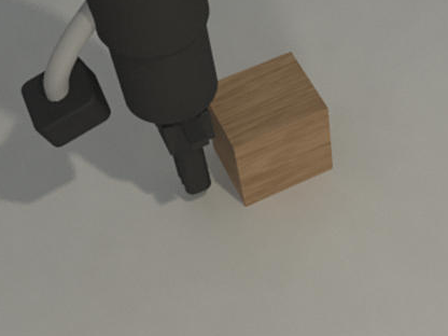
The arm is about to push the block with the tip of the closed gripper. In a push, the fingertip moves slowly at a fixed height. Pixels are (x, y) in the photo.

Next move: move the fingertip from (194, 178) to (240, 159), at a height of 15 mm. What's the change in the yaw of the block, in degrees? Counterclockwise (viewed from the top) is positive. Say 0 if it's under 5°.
0
